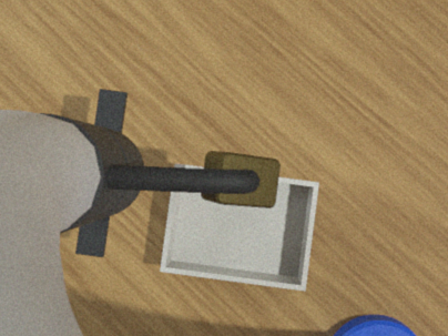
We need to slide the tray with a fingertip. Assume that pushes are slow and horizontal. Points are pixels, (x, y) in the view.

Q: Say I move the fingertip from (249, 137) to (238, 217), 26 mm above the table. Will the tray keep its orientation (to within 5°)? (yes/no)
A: yes

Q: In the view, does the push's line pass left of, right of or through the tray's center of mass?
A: Through it

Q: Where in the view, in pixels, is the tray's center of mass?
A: (240, 223)

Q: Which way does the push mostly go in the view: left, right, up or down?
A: down
